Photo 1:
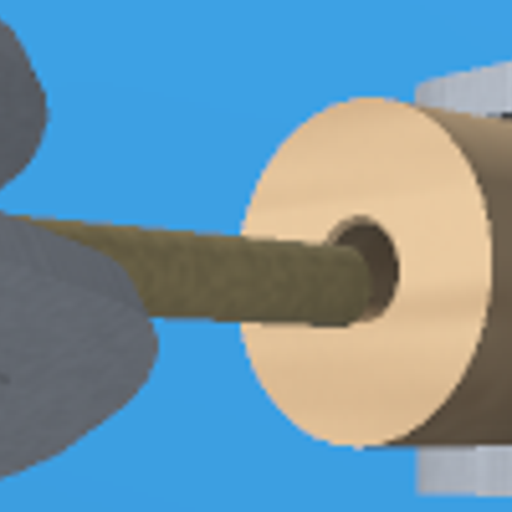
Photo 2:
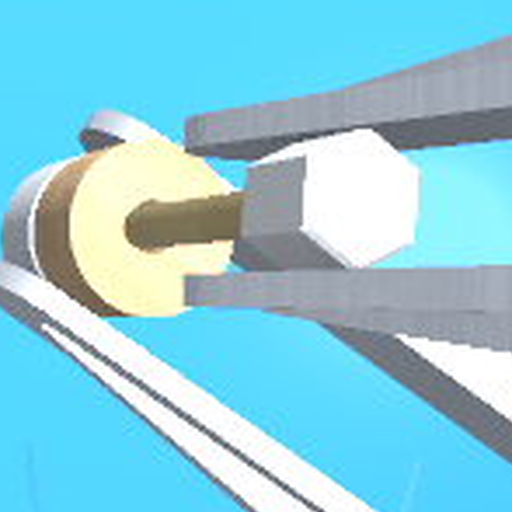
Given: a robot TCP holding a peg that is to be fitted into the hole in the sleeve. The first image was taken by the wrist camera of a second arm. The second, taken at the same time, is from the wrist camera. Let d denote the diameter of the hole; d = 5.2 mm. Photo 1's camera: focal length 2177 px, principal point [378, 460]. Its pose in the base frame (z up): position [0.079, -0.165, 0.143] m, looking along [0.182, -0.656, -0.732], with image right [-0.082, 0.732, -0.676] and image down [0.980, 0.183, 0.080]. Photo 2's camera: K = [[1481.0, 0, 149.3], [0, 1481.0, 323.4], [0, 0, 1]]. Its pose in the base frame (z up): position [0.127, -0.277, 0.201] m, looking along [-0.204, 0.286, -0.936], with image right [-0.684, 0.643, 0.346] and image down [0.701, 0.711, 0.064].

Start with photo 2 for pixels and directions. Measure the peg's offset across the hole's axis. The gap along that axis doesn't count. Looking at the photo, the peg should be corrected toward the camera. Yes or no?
No
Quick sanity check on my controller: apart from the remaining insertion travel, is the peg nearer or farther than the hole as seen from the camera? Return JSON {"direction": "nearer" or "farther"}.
{"direction": "nearer"}
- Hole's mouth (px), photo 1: [357, 272]
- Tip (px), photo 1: [340, 286]
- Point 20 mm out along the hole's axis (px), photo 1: [50, 245]
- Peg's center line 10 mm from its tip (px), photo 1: [198, 276]
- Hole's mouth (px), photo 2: [153, 228]
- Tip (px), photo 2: [143, 227]
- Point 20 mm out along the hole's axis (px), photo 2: [243, 216]
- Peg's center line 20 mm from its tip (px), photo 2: [231, 216]
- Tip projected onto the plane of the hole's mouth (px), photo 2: [142, 228]
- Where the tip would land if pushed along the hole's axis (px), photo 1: [342, 287]
